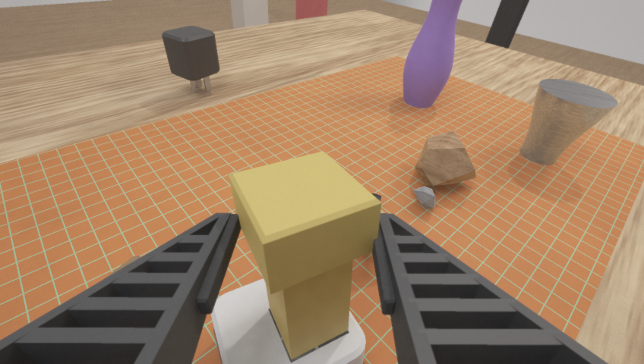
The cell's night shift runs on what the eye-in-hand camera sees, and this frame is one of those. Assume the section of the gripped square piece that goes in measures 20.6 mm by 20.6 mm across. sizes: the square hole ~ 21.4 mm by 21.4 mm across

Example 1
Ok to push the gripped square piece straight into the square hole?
Yes. It's lined up and straight, so push it straight in.
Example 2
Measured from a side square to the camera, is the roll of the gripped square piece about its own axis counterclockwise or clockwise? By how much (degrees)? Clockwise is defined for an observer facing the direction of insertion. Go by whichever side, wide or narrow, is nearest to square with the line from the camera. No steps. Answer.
Counterclockwise, 22°
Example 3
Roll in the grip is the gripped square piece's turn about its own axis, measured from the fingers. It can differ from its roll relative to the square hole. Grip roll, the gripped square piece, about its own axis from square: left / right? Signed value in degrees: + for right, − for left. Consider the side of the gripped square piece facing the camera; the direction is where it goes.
28
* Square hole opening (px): [307, 320]
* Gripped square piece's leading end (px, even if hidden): [307, 319]
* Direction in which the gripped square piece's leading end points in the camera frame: [0.00, 0.83, 0.55]
